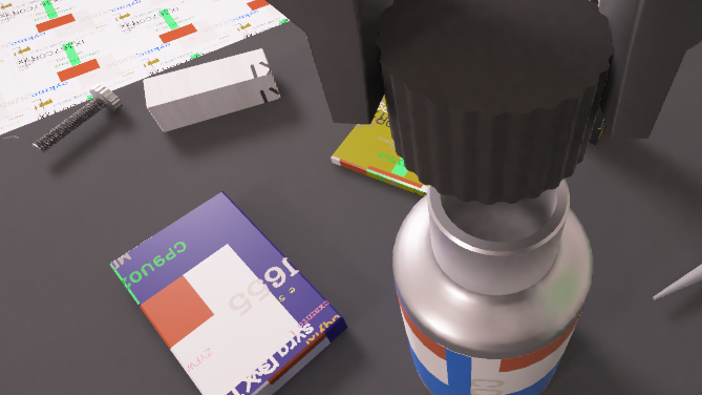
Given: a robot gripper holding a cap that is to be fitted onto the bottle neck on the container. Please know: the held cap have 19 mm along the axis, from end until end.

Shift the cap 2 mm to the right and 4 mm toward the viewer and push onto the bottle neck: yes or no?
Yes. It's already straight, so go ahead.
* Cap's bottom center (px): [490, 123]
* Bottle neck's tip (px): [498, 190]
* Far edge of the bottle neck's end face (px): [501, 139]
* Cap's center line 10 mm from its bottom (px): [492, 79]
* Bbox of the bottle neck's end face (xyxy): [429, 139, 566, 251]
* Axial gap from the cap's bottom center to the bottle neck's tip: 14 mm
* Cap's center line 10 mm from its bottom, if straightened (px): [492, 80]
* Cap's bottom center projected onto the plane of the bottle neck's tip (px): [487, 173]
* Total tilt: 0 degrees
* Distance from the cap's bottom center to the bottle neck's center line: 5 mm
